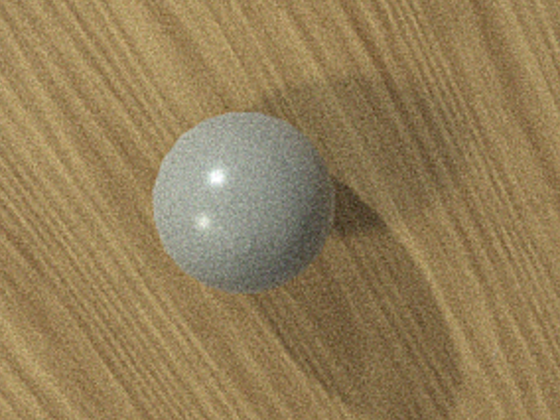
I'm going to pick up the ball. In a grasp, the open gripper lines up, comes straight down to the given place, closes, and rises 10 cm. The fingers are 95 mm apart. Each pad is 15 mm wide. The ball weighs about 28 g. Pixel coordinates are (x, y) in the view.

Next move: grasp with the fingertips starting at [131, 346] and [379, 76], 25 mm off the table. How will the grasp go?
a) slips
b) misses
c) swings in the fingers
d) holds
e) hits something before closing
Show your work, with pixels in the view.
Way in: clear.
The fingers overlap it by 19 mm from their tips.
Width at the pads: 43 mm
Once gripped, the pads press on it about 10° from head-on.
Weight: about 28 g
Center of mass: [243, 203], 3 mm horizontally from the middle of where it's gripped
The pads can hold that.
Answer: d
